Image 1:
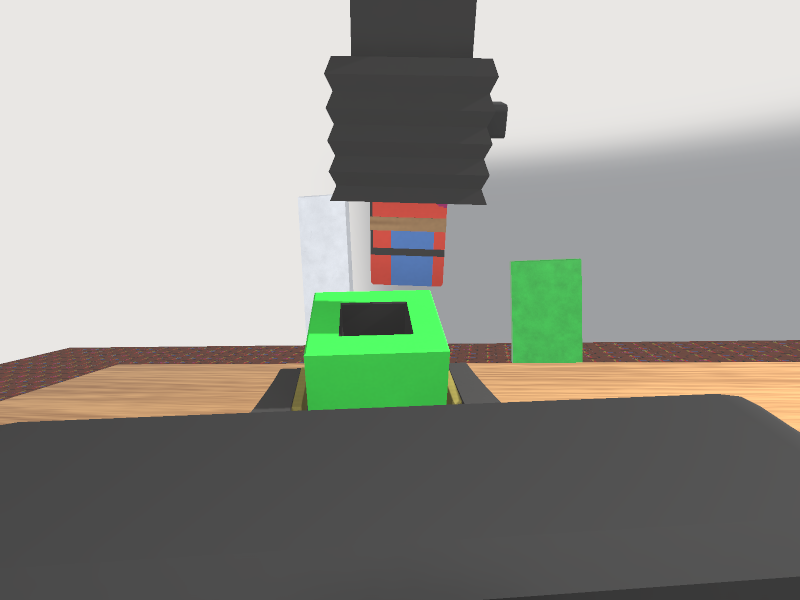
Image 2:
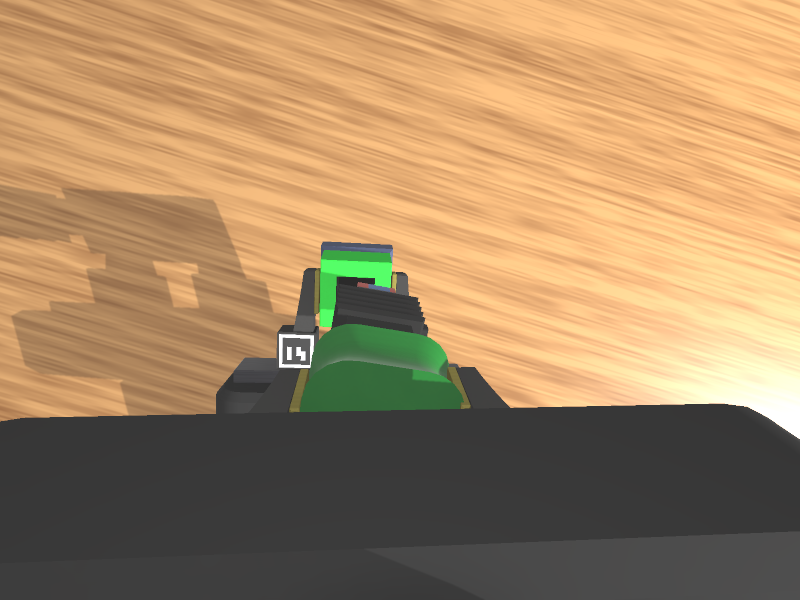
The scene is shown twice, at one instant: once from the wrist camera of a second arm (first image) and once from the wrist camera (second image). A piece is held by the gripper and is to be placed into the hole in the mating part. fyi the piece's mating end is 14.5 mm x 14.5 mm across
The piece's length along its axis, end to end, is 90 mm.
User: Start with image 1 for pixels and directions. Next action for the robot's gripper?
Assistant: Twist the piece 8° counterclockwise, as seen from its rear end. Move the piece 7.1 mm left and 1.2 mm toward the camera. Then guide it straight in.
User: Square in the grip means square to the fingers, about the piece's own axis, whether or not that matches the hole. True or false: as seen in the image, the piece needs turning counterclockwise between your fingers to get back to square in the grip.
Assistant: True
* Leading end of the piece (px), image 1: (407, 272)
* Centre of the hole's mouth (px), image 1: (375, 317)
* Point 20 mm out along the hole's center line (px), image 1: (374, 230)
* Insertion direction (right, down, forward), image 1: [-0.01, 0.90, 0.44]
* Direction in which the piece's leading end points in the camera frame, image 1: [-0.01, 0.90, 0.44]
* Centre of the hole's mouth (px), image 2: (355, 295)
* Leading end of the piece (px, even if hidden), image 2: (373, 302)
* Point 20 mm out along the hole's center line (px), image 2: (354, 311)
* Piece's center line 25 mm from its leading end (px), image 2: (374, 324)
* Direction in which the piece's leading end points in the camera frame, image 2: [-0.07, -0.30, 0.95]
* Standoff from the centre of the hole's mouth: 10.4 mm
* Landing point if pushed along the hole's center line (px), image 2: (372, 294)
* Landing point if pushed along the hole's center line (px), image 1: (406, 315)
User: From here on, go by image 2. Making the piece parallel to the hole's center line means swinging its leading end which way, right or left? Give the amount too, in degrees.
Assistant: 0°
